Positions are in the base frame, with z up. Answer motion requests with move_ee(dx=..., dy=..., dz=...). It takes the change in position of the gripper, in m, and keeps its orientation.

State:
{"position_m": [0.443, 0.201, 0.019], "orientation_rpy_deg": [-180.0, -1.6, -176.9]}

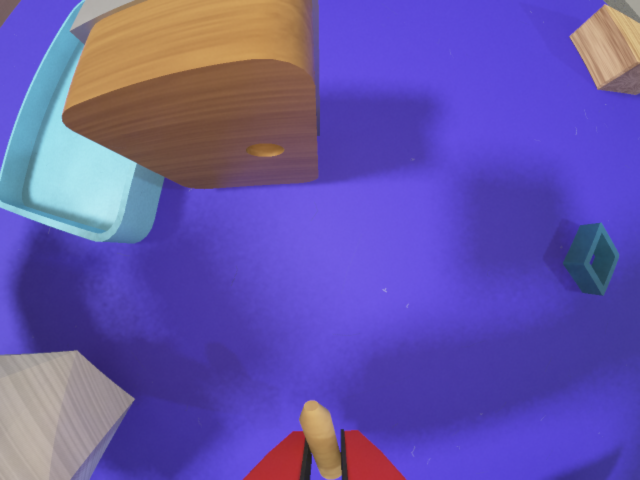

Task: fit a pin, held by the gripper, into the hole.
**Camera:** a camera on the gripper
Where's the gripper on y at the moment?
0.201
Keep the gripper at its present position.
move_ee(dx=0.000, dy=0.000, dz=0.000)
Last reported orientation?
[-180.0, -1.6, -176.9]
